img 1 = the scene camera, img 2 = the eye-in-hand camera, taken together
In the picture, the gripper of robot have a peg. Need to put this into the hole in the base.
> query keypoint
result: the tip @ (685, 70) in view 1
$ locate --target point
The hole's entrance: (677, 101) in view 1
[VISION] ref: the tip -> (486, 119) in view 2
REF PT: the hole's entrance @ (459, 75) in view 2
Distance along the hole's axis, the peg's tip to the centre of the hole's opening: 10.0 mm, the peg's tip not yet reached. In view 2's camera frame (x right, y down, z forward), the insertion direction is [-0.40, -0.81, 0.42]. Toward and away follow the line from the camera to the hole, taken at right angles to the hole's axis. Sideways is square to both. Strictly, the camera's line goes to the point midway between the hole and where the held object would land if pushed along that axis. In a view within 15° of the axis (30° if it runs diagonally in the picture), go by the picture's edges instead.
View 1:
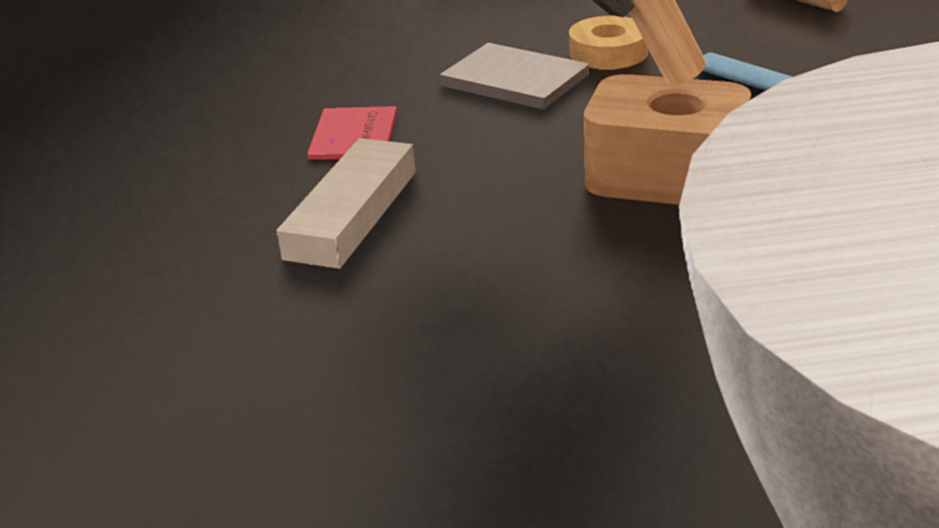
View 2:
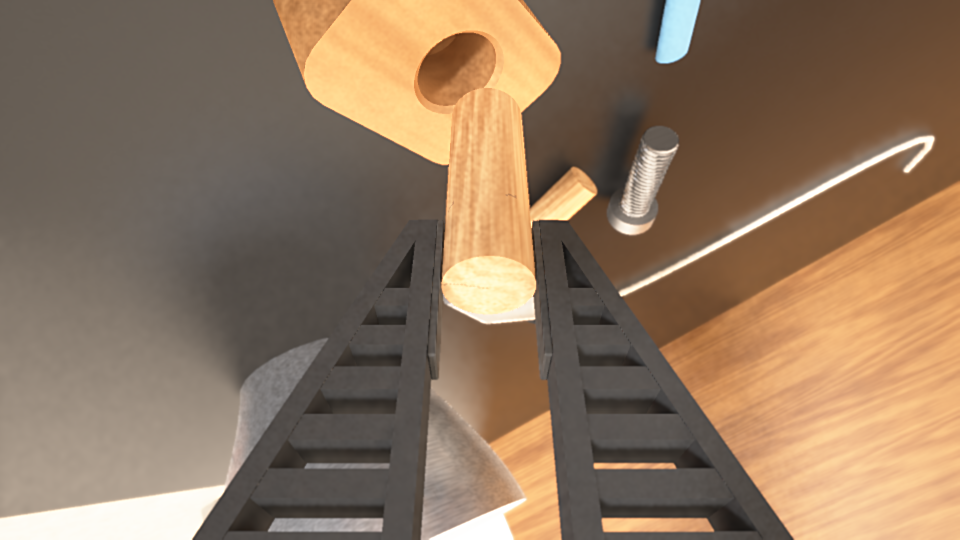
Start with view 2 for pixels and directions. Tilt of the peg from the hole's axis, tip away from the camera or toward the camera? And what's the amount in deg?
Away, 20°

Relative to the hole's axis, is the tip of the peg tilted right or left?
Right

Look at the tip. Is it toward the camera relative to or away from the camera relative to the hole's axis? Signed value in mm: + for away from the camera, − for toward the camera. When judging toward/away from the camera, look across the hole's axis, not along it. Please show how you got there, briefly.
View 2: tip at (486, 119), hole at (459, 75)
View 1: tip at (685, 70), hole at (677, 101)
Let g be the gap along the axis, d the offset away from view 2's camera, and s the offset to the right in view 2
s ≈ 0.0 mm
In view 2 it looks 8.6 mm out along the axis: 0.71 g + 0.71 d = 8.6
In view 1 it looks 8.6 mm out along the axis: 0.9 g - 0.18 d + 0.39 s = 8.6
Solving: g = 10.0 mm, d = 2.1 mm
=> +2.1
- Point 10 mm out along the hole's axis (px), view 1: (678, 69)
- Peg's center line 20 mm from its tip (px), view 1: (655, 12)
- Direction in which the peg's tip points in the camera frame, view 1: [0.49, 0.70, 0.51]
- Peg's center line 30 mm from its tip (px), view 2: (488, 246)
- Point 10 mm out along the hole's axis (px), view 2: (482, 112)
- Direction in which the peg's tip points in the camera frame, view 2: [0.00, -0.77, 0.63]
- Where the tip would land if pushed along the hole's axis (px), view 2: (464, 82)
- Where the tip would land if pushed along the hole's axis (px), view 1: (684, 103)

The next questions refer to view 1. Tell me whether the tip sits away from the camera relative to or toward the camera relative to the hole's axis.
Toward

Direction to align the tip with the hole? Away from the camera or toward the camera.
Away
